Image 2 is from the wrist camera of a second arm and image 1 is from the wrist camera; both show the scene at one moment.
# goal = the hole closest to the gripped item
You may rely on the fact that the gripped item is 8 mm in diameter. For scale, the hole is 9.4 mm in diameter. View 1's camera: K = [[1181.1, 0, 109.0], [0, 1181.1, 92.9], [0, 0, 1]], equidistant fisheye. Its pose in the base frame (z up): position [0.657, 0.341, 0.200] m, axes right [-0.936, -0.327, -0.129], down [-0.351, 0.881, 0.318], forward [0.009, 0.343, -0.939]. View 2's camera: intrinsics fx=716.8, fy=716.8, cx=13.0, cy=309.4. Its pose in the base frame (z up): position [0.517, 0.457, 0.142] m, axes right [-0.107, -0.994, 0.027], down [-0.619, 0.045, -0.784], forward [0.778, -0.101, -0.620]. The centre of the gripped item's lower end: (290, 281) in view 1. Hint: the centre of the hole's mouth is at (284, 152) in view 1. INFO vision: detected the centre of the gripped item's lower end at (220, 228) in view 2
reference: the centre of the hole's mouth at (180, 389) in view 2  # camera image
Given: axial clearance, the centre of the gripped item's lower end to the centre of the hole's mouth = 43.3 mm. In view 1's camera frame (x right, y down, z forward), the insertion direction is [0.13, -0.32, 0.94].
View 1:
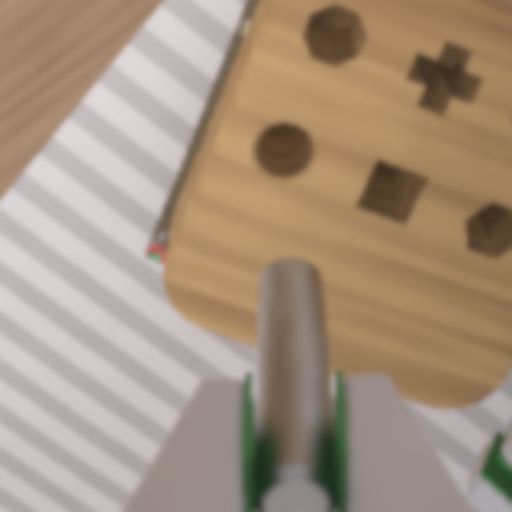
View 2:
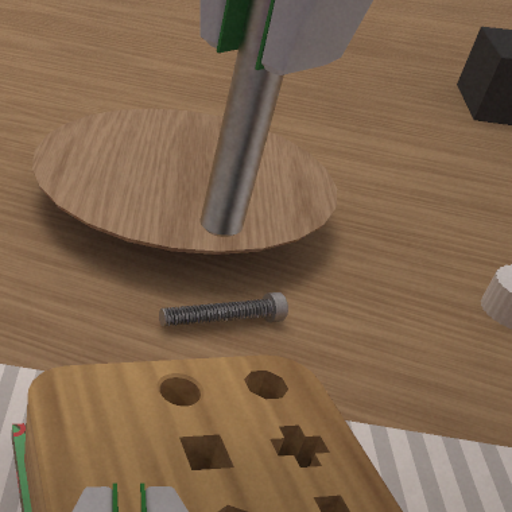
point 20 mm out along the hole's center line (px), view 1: (285, 203)
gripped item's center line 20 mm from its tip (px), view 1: (293, 366)
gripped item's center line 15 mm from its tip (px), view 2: (237, 156)
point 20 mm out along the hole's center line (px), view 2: (196, 321)
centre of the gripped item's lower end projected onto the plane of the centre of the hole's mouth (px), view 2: (181, 390)
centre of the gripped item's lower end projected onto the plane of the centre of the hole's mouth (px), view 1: (287, 153)
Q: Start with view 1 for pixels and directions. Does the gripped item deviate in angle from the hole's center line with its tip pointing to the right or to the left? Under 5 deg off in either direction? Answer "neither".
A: neither
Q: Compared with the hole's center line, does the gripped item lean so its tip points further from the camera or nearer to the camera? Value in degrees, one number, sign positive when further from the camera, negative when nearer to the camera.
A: 0
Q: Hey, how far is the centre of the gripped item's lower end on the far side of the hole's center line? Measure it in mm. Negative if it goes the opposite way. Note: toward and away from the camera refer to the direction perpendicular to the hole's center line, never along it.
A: 0.2
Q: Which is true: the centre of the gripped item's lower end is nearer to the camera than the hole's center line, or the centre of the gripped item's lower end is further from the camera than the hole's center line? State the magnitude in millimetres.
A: further, 0.2 mm
